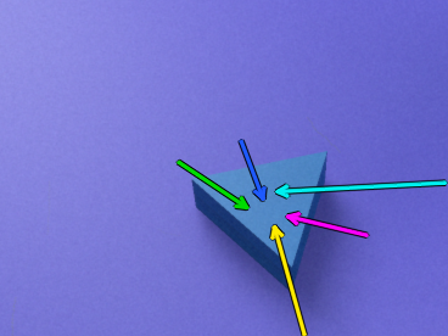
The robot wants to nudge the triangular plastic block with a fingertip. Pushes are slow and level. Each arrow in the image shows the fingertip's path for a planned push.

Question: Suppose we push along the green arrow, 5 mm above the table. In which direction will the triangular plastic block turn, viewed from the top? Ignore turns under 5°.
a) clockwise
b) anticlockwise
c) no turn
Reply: b
